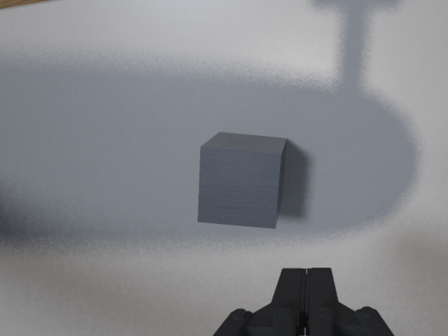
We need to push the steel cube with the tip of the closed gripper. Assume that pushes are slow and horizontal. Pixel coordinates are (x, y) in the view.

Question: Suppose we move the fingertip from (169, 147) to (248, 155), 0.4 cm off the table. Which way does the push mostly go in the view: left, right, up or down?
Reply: right

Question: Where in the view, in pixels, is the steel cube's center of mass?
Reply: (245, 177)

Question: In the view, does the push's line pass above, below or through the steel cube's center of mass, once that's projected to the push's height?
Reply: Above it

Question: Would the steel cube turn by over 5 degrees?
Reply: Yes.
